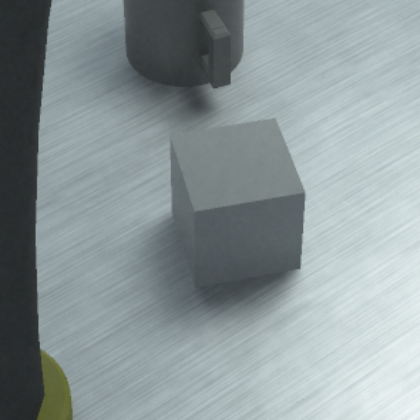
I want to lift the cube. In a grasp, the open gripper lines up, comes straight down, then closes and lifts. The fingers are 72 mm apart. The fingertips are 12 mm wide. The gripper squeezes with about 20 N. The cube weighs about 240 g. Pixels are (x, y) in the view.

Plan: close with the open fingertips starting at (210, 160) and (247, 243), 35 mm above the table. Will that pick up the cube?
Yes.
